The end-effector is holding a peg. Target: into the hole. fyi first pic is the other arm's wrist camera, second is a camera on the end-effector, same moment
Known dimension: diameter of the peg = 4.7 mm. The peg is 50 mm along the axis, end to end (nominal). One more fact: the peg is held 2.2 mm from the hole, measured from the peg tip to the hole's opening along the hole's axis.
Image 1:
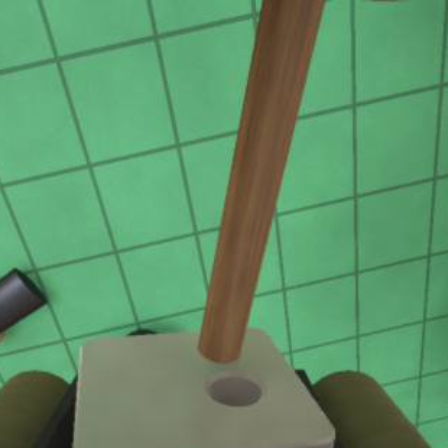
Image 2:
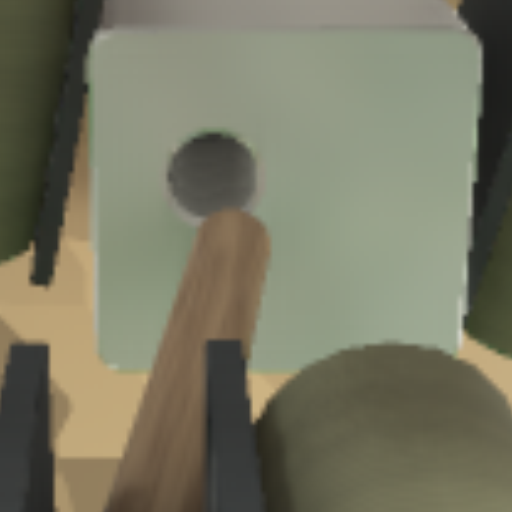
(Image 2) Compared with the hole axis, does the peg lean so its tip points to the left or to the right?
right

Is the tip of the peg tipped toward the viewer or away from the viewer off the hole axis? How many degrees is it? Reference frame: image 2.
away, 1°

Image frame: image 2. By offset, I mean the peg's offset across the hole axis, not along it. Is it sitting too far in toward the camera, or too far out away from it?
Too far out away from it

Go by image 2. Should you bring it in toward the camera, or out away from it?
In toward the camera
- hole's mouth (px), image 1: [235, 387]
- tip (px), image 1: [218, 353]
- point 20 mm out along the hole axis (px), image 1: [251, 187]
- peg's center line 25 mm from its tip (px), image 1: [274, 90]
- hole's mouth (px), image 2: [213, 179]
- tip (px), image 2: [233, 243]
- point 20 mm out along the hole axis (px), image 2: [227, 309]
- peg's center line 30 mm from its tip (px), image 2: [167, 490]
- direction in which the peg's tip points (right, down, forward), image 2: [0.11, -0.38, 0.92]
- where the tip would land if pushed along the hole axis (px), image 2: [231, 230]
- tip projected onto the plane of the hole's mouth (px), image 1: [217, 371]

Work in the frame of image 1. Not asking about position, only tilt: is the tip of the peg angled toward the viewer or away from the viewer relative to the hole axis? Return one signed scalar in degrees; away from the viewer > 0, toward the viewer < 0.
-2

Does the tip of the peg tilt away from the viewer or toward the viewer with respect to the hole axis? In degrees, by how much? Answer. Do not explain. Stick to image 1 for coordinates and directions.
toward, 2°
